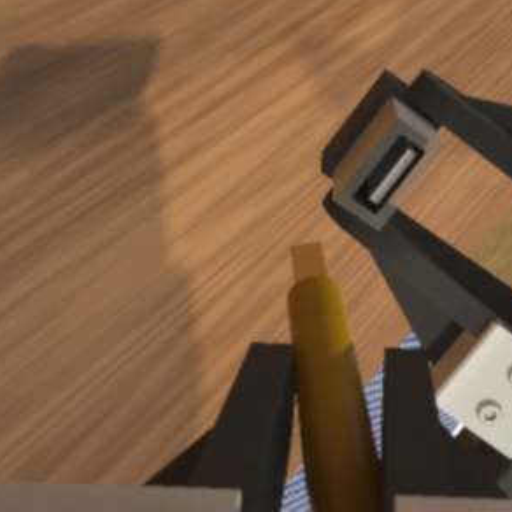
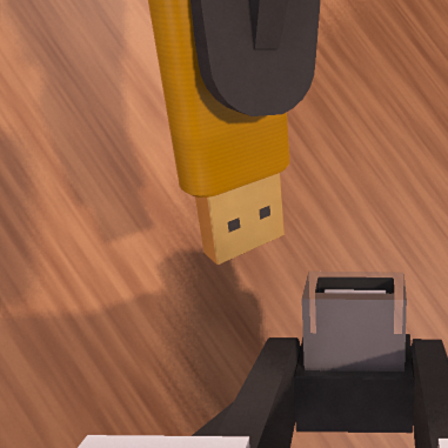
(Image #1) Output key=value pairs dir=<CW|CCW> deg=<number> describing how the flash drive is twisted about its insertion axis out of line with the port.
dir=CCW deg=44

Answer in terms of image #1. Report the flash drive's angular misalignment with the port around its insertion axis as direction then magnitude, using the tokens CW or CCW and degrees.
CCW 44

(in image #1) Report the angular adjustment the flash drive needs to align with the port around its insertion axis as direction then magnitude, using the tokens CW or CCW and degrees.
CW 44

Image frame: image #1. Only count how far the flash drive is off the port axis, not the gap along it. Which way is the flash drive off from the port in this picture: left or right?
left

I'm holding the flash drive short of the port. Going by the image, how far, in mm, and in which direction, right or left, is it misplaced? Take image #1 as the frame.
11.9 mm, left

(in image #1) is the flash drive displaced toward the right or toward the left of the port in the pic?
toward the left

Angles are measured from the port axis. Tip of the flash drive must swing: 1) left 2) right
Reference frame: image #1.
2

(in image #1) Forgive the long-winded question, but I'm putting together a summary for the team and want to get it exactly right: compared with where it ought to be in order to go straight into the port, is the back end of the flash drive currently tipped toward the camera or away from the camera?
Away

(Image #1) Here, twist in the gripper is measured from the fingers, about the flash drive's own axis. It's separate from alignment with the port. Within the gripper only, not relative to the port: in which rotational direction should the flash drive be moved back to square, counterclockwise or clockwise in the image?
Clockwise

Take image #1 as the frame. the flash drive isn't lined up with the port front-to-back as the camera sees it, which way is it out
back, away from the camera
